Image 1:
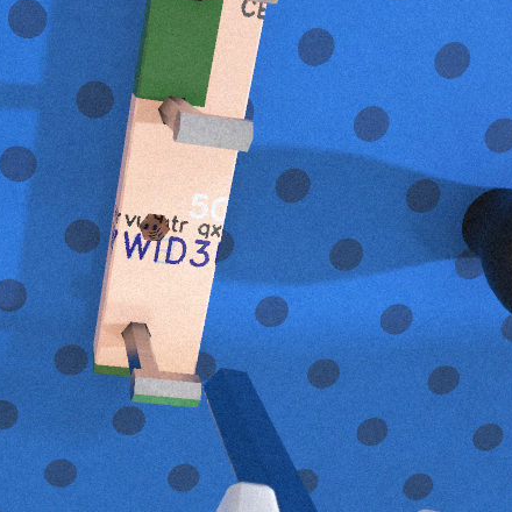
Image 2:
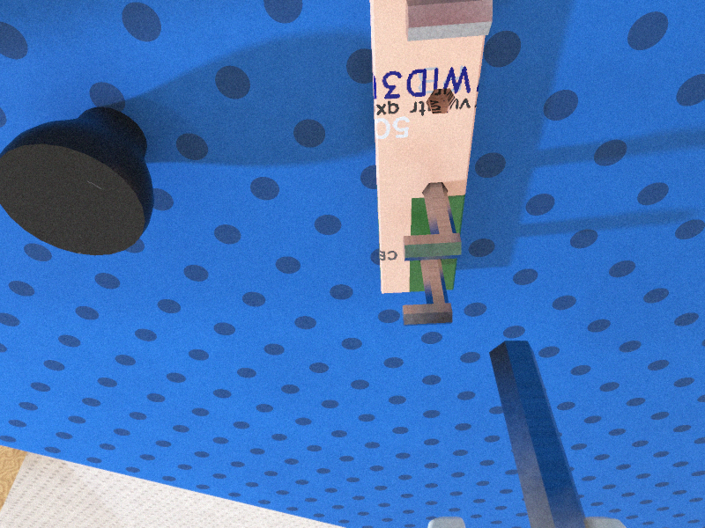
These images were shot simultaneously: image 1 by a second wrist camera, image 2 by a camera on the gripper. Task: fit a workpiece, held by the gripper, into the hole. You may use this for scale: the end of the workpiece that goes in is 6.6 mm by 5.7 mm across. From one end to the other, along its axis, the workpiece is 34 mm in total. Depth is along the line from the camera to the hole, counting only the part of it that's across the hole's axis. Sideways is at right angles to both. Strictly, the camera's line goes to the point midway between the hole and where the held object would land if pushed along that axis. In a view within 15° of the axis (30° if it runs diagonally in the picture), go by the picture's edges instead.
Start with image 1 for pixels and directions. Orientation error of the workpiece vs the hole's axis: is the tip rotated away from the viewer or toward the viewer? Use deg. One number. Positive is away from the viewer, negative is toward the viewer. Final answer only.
0.0
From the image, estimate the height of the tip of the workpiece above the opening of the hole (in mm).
70.8 mm
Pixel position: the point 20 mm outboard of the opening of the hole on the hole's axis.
(167, 259)
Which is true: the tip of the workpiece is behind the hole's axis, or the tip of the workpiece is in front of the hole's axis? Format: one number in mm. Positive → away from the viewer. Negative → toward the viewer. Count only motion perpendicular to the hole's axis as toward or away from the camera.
-2.5
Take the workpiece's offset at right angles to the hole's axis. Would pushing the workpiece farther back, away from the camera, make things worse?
No
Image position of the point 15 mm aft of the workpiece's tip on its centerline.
(262, 469)
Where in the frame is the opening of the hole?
(154, 227)
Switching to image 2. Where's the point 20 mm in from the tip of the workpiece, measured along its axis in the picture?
(549, 490)
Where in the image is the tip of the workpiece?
(510, 350)
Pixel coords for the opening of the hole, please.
(441, 101)
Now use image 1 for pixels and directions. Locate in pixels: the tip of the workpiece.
(226, 388)
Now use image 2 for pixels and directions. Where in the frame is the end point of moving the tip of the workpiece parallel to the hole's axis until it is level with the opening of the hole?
(444, 110)
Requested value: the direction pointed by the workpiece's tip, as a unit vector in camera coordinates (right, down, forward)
[0.00, -0.73, 0.69]
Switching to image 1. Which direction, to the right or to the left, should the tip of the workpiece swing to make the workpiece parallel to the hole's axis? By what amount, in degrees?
0.0°
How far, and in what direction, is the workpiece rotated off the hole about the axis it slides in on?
4.4 degrees clockwise
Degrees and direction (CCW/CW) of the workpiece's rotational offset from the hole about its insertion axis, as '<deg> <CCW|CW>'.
4.4 CW
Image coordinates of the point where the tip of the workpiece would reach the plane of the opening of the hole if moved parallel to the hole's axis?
(152, 217)
